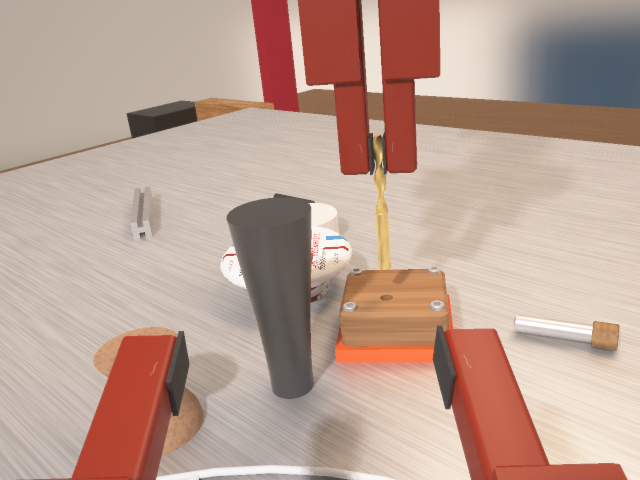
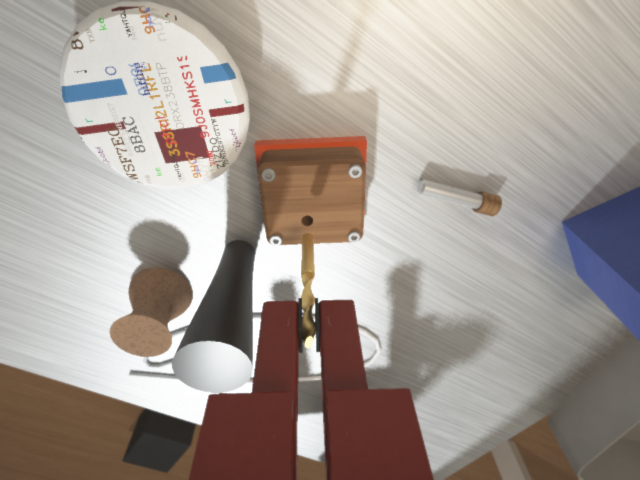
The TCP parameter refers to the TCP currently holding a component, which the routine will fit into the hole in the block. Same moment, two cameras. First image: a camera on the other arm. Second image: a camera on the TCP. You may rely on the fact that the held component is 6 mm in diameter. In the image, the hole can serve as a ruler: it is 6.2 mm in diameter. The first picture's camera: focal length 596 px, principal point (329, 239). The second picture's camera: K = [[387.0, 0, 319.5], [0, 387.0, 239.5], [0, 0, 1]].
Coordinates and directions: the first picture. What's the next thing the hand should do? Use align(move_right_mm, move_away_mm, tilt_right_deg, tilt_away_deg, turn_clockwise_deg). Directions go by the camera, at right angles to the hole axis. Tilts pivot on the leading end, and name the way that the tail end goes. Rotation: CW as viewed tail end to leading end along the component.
align(0.0, -0.1, 0, 0, 0)
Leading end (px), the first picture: (384, 268)
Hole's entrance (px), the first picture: (386, 297)
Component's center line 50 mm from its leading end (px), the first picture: (379, 170)
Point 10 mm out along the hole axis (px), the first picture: (385, 279)
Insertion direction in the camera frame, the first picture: [0.09, 0.91, 0.39]
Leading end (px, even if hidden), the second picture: (307, 237)
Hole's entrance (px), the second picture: (307, 220)
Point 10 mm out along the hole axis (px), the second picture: (307, 231)
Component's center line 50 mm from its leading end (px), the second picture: (308, 308)
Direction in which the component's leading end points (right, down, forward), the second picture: [-0.04, -0.55, 0.83]
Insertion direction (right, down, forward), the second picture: [-0.04, -0.55, 0.83]
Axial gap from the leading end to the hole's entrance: 16 mm
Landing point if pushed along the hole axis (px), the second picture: (307, 220)
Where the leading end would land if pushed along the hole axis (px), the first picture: (386, 297)
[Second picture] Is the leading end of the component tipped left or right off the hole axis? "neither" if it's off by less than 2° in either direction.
neither
